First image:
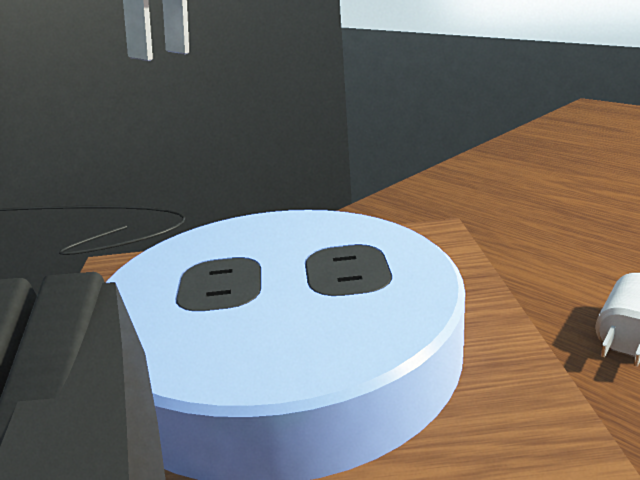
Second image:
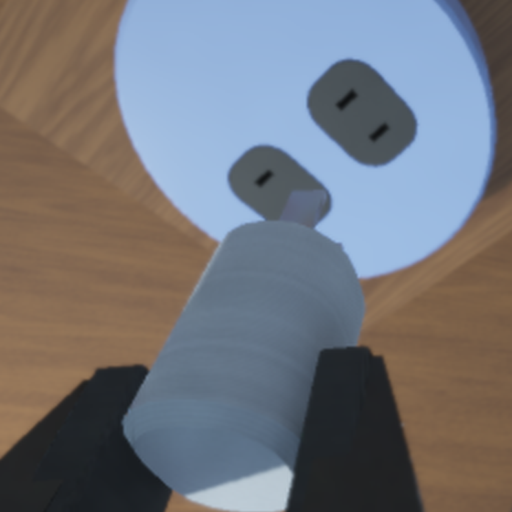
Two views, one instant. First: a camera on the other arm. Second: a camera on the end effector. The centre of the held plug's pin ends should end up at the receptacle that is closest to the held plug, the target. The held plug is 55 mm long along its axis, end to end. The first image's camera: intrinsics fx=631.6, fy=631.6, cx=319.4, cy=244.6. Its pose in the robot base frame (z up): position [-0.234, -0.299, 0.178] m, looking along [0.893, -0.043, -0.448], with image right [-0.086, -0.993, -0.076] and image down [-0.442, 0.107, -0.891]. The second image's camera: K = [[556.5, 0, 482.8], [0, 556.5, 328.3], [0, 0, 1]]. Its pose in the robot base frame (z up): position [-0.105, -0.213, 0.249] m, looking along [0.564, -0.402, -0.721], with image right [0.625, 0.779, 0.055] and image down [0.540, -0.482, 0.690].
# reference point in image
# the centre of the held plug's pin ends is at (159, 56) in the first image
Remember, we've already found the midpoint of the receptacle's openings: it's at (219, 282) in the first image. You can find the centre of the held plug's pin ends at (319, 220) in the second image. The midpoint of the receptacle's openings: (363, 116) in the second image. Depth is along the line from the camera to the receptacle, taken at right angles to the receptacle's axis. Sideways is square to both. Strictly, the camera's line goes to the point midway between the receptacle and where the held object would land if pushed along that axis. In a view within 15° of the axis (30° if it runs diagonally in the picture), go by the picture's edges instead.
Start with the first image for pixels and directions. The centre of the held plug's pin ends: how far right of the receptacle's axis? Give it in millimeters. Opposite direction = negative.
-5.1
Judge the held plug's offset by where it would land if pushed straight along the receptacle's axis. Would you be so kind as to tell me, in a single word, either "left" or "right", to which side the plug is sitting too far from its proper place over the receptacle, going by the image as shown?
left
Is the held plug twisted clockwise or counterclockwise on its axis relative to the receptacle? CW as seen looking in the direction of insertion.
Clockwise
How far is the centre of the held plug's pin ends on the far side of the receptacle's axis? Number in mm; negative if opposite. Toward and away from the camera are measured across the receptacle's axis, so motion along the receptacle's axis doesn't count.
-5.7
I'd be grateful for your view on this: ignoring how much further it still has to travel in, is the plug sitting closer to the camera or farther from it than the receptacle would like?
closer
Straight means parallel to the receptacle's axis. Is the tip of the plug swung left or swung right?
It's swung left.
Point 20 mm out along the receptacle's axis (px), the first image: (209, 221)
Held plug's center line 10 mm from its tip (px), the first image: (156, 12)
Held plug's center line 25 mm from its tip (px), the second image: (284, 311)
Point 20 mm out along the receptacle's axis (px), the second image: (355, 147)
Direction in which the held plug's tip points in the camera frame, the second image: [0.04, -0.74, 0.67]
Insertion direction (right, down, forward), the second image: [-0.05, -0.69, 0.72]
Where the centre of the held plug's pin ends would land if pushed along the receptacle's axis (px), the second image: (356, 90)
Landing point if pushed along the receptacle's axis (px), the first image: (203, 294)
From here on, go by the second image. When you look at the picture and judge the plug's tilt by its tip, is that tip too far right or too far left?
The tip is too far right.
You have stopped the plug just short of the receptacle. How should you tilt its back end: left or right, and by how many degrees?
Right, 3°
